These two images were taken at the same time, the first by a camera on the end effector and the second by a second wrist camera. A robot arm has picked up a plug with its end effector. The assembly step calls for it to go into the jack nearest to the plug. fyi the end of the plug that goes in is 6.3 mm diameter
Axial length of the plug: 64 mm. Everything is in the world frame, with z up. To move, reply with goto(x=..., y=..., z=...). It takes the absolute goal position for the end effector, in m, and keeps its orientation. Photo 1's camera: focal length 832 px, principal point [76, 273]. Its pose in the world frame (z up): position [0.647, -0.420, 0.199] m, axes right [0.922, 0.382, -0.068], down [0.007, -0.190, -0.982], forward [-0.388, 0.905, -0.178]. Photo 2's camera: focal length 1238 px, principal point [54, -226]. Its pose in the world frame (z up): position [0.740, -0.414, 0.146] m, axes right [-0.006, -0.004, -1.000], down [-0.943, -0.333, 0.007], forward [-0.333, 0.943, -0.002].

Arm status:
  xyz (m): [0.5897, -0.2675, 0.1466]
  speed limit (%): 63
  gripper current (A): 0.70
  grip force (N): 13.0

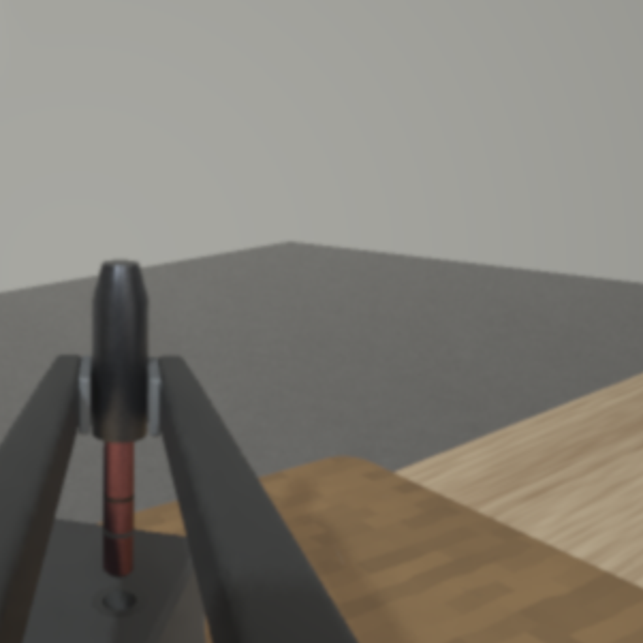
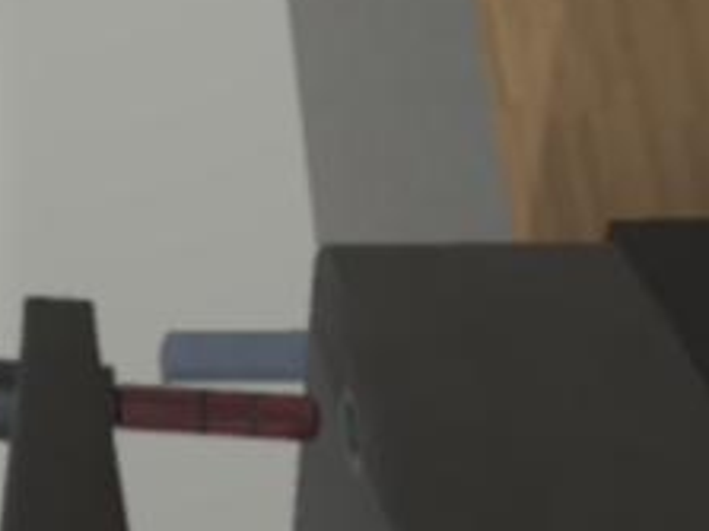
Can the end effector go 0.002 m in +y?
goto(x=0.5897, y=-0.2655, z=0.1466)
